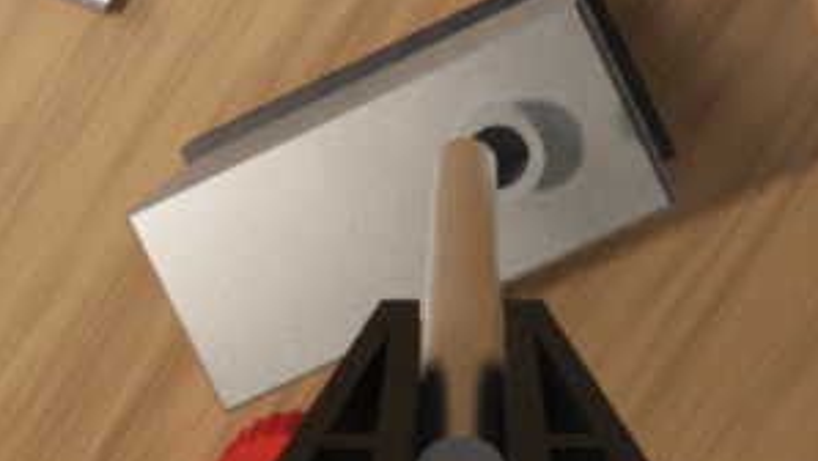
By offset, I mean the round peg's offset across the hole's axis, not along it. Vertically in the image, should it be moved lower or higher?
Lower
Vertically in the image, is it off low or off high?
High
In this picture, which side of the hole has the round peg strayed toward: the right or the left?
It has strayed toward the left.
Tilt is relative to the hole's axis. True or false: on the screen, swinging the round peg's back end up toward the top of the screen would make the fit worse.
False
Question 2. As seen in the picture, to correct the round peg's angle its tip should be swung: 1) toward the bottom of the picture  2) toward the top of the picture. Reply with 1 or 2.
1
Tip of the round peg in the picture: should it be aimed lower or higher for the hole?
lower
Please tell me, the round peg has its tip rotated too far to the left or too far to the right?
Too far to the left.
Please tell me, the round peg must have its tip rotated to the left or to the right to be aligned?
To the right.
